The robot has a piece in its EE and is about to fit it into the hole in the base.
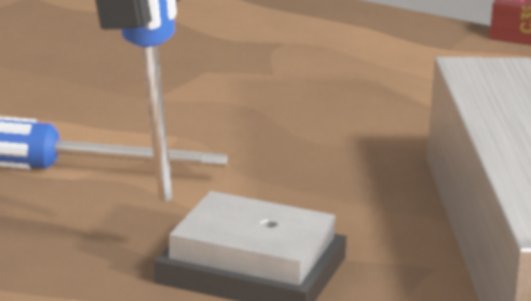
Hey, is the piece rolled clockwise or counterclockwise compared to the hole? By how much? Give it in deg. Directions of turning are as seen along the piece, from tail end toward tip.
Can't tell exactly from this view: somewhere between 15 deg clockwise and 30 deg counterclockwise. I'd look again from closer, or from another side.
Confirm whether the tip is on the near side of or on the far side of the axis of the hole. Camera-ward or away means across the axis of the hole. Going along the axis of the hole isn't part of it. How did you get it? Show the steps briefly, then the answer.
Tip at (165, 197), hole at (269, 223)
Gap along the axis ≈ 4.1 mm
Pushed straight in, it lands at (164, 207)
Its miss has a component of 12.9 px to the far side
Scale that way ≈ 1.2 px/mm
Offset = 12.9 / 1.2 = 10.8 mm
Final answer: Far side
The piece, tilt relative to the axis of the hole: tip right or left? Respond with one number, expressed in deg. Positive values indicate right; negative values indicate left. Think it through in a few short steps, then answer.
Tip at (165, 197)
50 mm back along its center line: (153, 88)
If it were straight, that would be at (168, 73)
The difference has a component of 13.0 px left
At about 2.76 px/mm, that's 13.0 / 2.76 = 4.7 mm
Its tail end leans asin(4.7 / 50) = 5° that way, so its tip points right
Final answer: 5
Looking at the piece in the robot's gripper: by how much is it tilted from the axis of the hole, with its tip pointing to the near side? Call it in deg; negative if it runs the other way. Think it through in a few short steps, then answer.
If it were straight, the piece would be seen about 64° from end-on
It's seen about 52° from end-on
Its tail end leans 64 - 52 = 12° to the near side, so its tip points to the far side
Final answer: -12
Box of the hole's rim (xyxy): [261, 220, 277, 227]
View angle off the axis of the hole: 64 deg
